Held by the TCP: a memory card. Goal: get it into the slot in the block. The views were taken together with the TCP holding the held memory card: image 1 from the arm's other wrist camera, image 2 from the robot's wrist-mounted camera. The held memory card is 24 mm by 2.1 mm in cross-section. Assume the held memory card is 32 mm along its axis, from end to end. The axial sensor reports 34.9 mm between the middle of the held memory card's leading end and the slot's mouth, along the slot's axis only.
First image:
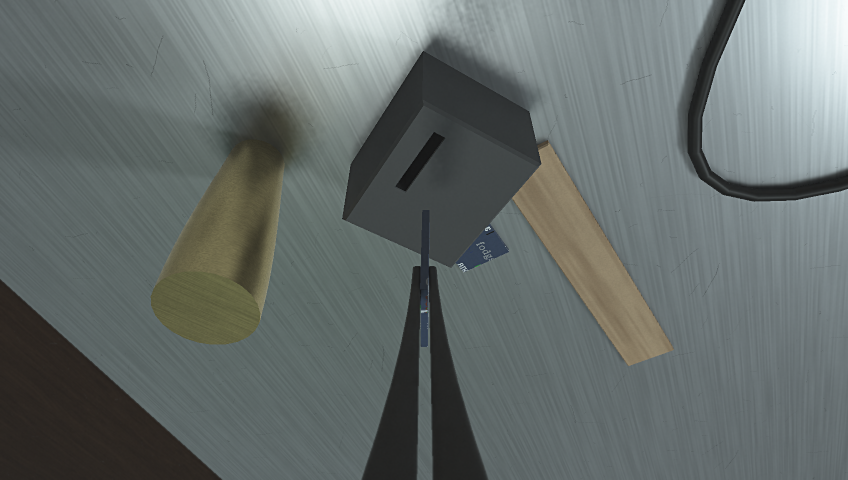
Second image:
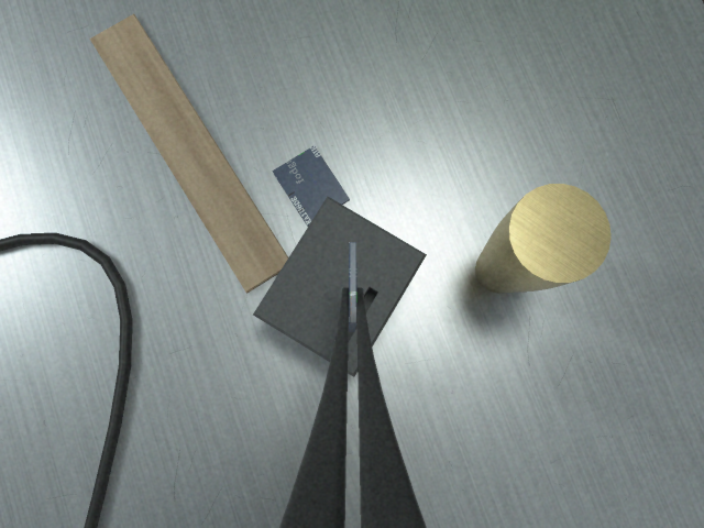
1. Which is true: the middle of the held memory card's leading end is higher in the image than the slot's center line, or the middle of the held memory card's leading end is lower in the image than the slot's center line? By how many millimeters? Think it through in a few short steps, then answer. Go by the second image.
Leading end at [351, 297], slot at [357, 317]
Gap along the axis ≈ 34.9 mm
Pushed straight in, it lands at [351, 306]
Its miss has a component of 10.9 px up in the image
Scale that way ≈ 2.49 px/mm
Offset = 10.9 / 2.49 = 4.4 mm
Answer: higher, 4.4 mm

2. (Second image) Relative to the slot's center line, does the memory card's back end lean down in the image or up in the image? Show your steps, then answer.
Leading end at [351, 297]
30 mm back along its center line: [353, 283]
If it were straight, that would be at [351, 286]
The difference has a component of 3.4 px up in the image
At about 3.37 px/mm, that's 3.4 / 3.37 = 1.0 mm
Its back end leans asin(1.0 / 30) = 2° that way, so its leading end points down in the image
Answer: up

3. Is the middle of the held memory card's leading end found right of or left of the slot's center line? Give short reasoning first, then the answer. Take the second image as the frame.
Leading end at [351, 297], slot at [357, 317]
Gap along the axis ≈ 34.9 mm
Pushed straight in, it lands at [351, 306]
Its miss has a component of 5.9 px left
Scale that way ≈ 2.49 px/mm
Offset = 5.9 / 2.49 = 2.4 mm
Answer: left

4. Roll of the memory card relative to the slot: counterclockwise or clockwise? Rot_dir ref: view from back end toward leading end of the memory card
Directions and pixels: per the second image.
counterclockwise

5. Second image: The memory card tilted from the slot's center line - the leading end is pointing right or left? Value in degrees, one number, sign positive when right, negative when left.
-1
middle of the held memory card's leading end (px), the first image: [425, 239]
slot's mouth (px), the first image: [419, 163]
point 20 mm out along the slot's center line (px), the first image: [418, 198]
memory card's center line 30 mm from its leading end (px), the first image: [424, 314]
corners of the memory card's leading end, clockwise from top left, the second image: [348, 263], [354, 263], [354, 332], [348, 332]
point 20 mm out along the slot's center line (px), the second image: [357, 313]
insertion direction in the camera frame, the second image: [0.00, 0.16, 0.99]
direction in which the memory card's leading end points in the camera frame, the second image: [-0.02, 0.19, 0.98]
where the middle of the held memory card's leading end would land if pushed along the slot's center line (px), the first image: [426, 173]

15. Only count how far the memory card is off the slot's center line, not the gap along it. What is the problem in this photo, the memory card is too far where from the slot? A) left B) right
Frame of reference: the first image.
B

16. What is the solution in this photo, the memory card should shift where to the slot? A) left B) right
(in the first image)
A
